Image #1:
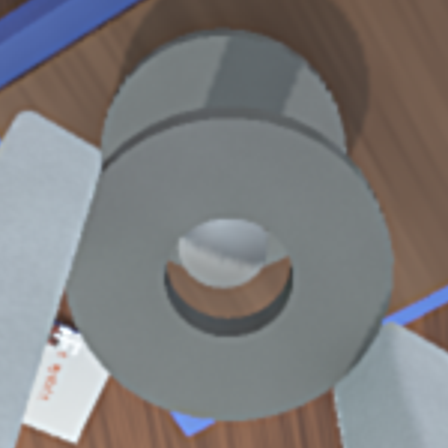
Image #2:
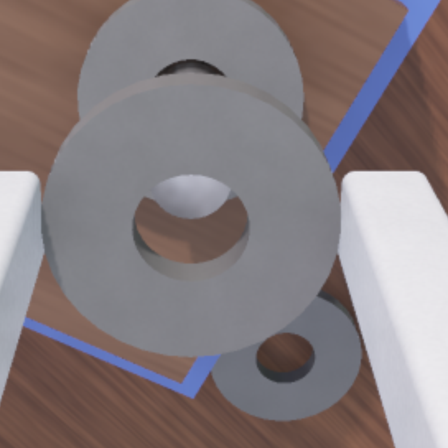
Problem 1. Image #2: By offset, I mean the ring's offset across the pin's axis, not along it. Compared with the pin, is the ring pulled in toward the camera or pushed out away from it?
Pushed out
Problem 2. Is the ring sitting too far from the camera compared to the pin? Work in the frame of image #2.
Yes
